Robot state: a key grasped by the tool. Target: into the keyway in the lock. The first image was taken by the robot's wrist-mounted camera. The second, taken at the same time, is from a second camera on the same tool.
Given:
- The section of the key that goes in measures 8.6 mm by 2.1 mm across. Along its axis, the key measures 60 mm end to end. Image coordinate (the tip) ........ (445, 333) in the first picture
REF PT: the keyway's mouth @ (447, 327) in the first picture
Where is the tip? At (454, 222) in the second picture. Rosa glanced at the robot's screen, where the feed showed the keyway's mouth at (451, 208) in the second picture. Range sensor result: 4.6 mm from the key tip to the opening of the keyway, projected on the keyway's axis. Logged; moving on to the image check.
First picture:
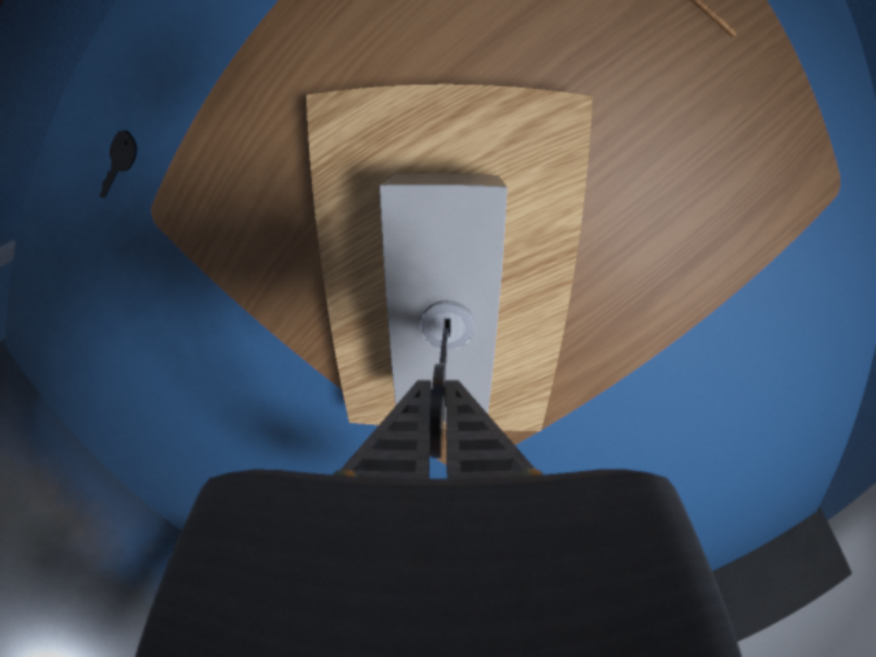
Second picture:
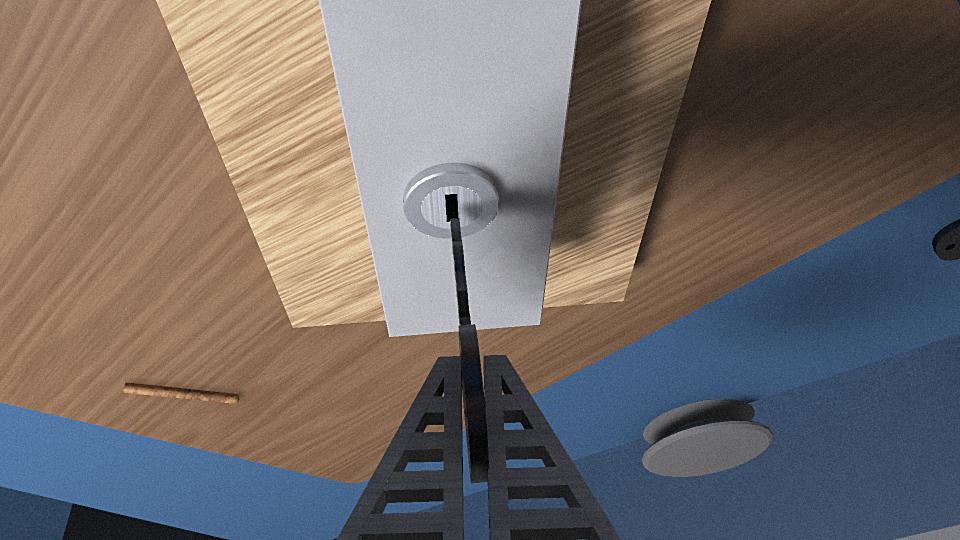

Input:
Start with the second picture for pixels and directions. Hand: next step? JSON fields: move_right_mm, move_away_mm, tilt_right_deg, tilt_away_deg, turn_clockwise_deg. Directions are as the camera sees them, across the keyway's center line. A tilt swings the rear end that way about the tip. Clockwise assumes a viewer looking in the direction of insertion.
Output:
{"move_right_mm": -0.4, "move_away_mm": 0.0, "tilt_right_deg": 0, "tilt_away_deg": 0, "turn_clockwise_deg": 0}
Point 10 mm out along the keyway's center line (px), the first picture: (446, 340)
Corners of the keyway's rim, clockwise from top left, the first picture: (443, 317), (450, 318), (450, 337), (443, 336)
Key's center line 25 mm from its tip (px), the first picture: (442, 370)
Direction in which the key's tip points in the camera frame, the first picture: [0.07, -0.51, 0.86]
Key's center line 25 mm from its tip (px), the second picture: (463, 311)
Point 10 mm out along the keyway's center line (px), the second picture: (454, 239)
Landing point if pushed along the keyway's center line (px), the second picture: (453, 207)
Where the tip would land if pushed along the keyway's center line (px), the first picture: (446, 327)

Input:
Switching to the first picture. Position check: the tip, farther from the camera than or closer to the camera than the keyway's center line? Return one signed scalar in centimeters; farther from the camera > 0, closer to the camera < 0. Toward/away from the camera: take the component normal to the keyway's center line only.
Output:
0.00
